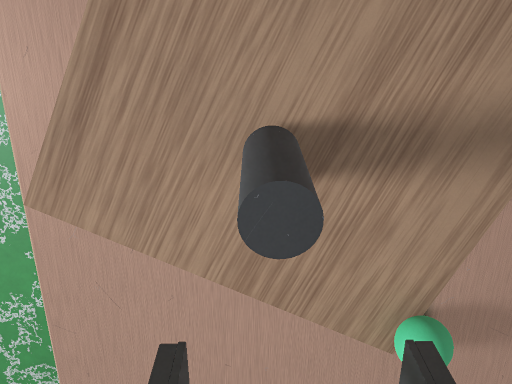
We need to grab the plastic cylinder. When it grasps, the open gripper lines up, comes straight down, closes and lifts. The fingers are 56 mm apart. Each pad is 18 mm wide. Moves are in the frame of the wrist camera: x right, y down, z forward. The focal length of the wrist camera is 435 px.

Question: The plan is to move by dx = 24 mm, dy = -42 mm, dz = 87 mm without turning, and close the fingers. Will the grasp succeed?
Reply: No.
